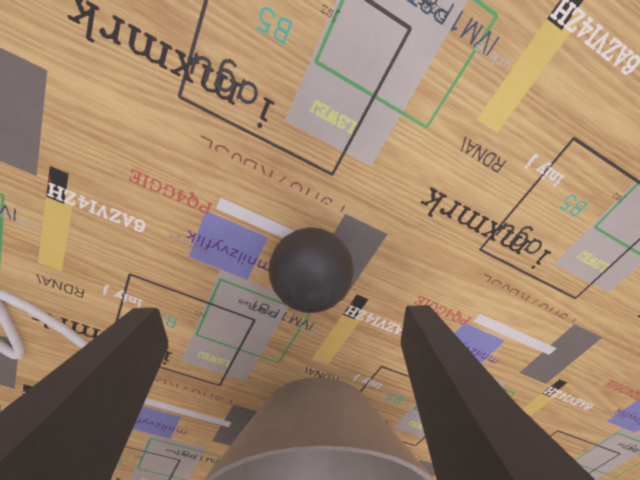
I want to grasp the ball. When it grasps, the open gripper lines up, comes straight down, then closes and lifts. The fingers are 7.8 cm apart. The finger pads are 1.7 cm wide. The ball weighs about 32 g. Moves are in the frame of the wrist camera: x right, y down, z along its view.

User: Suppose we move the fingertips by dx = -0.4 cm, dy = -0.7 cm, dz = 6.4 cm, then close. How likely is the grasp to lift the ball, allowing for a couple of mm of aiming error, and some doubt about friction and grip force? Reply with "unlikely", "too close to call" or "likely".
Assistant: likely

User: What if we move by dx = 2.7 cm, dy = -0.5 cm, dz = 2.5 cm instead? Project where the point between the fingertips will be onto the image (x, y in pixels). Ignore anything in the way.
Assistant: (357, 295)

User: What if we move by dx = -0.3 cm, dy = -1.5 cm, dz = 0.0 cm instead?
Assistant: (275, 279)

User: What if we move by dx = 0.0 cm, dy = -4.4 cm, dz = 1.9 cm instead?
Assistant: (290, 198)

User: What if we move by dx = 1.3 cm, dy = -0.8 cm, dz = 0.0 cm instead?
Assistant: (323, 299)
